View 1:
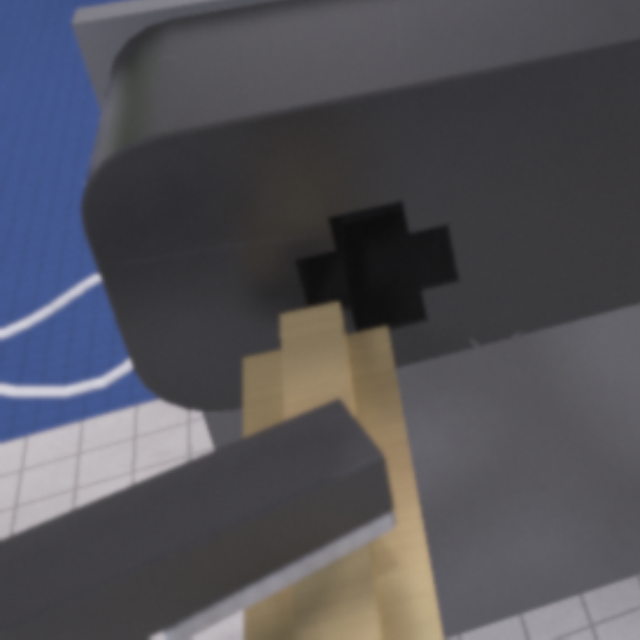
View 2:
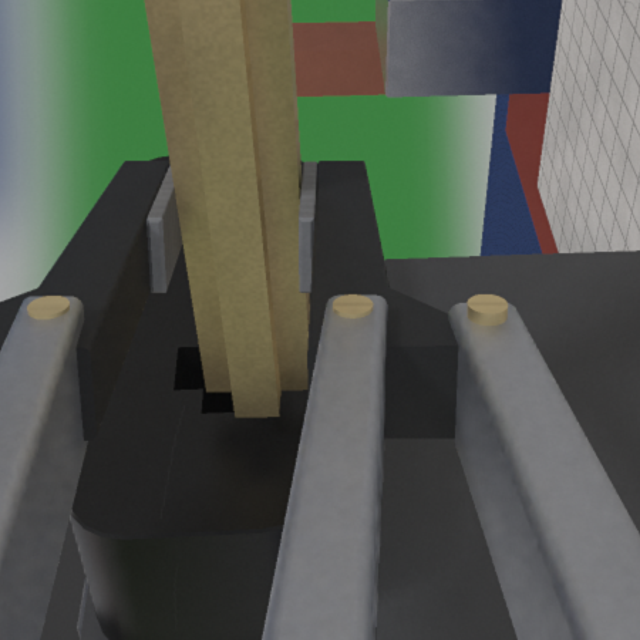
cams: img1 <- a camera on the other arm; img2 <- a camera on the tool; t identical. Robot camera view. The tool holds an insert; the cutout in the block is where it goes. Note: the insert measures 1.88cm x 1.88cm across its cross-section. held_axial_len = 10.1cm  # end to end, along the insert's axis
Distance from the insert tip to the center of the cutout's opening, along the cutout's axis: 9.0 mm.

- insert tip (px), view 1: (321, 360)
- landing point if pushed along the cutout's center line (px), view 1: (317, 322)
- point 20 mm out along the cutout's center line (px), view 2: (224, 295)
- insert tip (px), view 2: (260, 376)
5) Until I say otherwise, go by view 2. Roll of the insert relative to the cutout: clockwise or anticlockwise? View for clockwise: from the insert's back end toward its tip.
clockwise
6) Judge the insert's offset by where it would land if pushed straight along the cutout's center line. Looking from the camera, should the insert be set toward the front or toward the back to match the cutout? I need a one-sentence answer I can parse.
It should be set toward the back.
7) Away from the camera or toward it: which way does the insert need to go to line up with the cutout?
away
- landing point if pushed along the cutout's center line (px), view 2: (263, 407)
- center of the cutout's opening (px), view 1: (379, 270)
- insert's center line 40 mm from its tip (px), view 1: (340, 573)
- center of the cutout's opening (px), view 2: (231, 366)
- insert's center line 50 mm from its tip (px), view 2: (238, 166)
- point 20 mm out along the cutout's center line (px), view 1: (394, 354)
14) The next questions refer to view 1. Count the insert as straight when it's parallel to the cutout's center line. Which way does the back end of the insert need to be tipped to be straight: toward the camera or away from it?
The back end needs to be tipped away from the camera.
